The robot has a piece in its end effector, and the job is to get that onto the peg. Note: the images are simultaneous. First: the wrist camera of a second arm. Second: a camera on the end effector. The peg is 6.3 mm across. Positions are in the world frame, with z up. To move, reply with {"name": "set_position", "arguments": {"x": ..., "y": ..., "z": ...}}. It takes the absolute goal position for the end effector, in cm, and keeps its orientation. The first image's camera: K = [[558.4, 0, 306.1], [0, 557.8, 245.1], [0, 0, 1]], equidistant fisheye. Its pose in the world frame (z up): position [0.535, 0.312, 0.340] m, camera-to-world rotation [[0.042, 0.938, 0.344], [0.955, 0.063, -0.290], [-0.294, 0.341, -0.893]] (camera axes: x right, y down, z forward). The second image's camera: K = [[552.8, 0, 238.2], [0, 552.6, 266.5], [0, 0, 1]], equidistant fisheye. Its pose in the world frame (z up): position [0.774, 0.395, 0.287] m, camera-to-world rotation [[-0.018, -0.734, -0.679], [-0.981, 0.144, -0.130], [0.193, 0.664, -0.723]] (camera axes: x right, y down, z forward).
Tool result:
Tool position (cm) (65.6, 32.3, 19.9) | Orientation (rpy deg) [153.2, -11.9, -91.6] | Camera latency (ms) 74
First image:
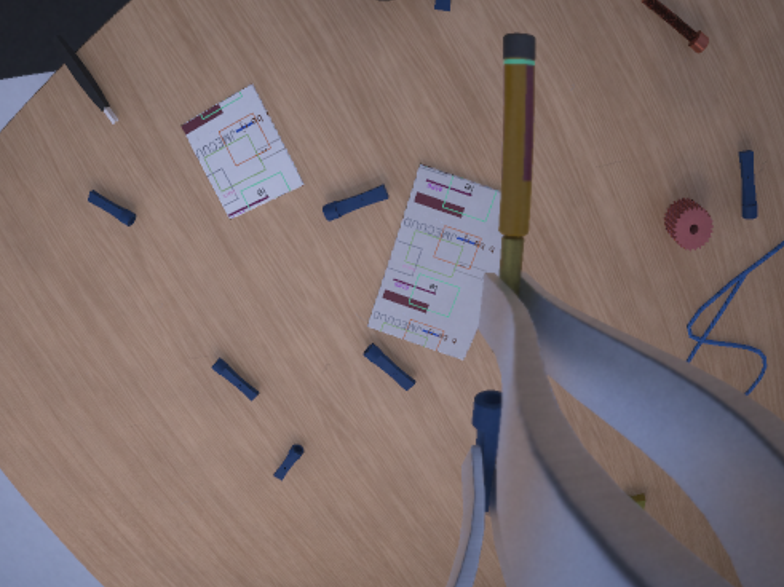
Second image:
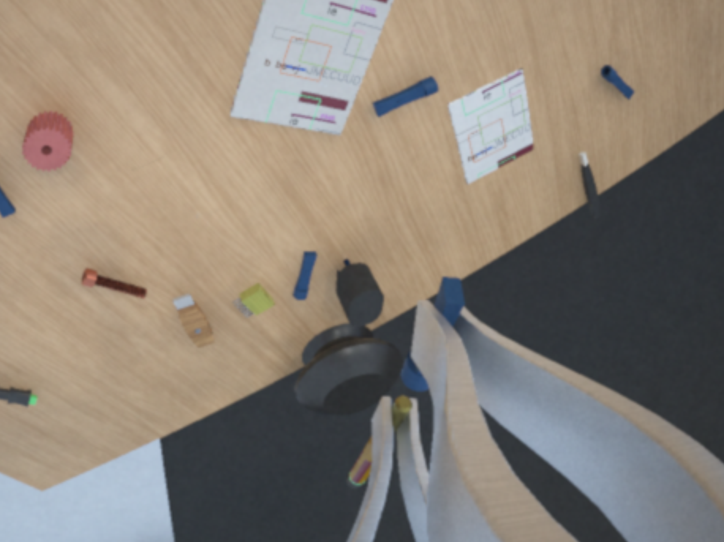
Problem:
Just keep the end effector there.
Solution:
{"name": "set_position", "arguments": {"x": 65.6, "y": 32.3, "z": 19.9}}

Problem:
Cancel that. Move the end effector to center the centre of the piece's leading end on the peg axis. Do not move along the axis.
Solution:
{"name": "set_position", "arguments": {"x": 65.6, "y": 32.4, "z": 20.1}}
